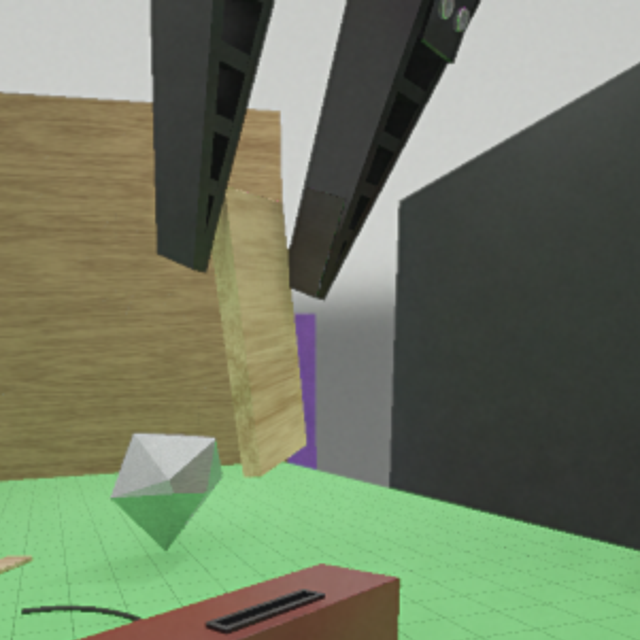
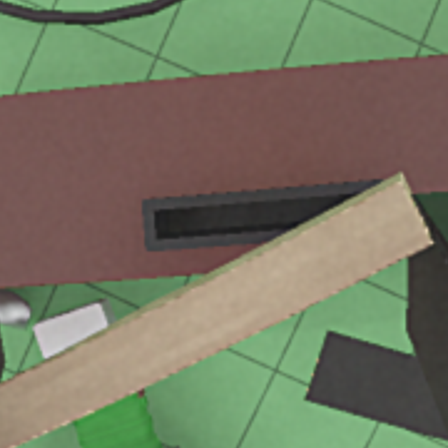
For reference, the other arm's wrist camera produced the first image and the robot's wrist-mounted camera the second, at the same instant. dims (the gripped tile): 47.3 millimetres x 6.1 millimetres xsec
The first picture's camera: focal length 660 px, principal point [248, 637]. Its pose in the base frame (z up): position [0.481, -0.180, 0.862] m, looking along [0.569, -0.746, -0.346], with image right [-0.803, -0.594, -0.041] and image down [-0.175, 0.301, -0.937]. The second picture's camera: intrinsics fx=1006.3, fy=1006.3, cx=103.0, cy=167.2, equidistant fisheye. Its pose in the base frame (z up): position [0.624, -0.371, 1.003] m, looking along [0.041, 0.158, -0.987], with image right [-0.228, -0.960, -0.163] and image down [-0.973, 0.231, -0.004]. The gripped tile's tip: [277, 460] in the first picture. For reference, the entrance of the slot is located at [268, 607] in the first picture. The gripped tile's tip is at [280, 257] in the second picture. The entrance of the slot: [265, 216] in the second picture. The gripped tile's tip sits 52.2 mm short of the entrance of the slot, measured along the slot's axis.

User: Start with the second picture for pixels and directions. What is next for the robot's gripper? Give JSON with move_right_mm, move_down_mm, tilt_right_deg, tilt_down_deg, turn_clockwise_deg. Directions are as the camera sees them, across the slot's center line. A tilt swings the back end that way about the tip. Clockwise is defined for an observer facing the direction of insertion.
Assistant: {"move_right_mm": -2.6, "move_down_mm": -4.4, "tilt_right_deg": 8, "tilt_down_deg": 0, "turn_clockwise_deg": 23}
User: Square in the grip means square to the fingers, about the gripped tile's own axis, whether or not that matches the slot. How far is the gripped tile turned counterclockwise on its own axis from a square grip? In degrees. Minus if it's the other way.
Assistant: 23
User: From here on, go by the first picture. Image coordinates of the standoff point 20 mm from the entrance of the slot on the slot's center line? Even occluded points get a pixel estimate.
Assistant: [266, 553]
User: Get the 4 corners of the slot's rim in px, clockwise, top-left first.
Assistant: [213, 622], [303, 591], [316, 593], [226, 626]
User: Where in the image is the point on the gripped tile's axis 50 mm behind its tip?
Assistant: [258, 293]
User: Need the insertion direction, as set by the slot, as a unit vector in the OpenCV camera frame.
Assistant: [0.04, 0.94, 0.35]
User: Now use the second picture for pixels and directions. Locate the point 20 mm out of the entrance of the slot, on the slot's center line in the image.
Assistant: [265, 220]
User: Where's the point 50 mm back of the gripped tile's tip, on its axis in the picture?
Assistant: [226, 298]
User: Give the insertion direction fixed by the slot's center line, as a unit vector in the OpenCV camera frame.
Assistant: [0.16, 0.00, 0.99]
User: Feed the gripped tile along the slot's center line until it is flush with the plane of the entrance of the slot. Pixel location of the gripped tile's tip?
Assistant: [277, 236]
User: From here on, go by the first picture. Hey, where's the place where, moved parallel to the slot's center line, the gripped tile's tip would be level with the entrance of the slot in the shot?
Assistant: [281, 608]
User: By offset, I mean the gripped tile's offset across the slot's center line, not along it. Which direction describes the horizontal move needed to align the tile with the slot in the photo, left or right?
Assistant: Left
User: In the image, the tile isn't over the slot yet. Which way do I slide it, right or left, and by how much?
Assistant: Left, 4.8 mm
